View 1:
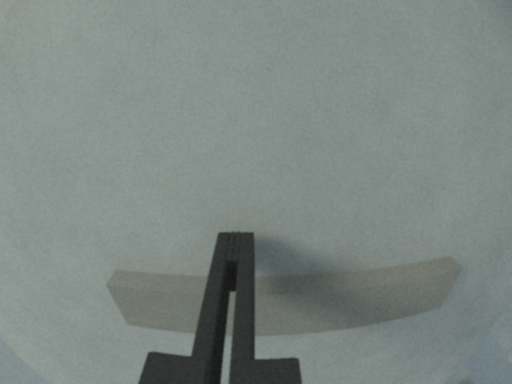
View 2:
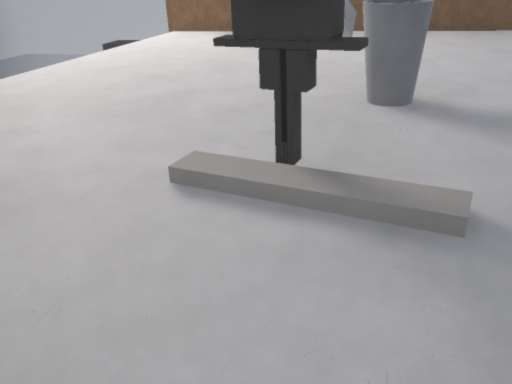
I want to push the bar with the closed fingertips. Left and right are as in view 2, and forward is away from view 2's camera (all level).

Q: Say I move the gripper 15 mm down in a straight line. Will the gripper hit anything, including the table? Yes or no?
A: Yes
